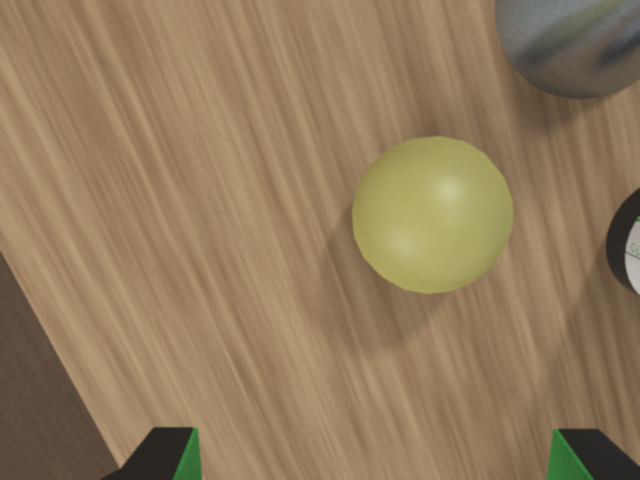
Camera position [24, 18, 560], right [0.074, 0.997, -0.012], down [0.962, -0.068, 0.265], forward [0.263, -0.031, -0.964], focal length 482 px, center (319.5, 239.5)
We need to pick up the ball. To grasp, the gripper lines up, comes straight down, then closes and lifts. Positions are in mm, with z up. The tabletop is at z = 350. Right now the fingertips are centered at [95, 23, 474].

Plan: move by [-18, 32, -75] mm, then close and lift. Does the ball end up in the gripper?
No.

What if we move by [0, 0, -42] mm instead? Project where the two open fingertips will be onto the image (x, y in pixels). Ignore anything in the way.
[235, 355] and [485, 356]

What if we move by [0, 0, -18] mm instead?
[219, 402] and [515, 403]
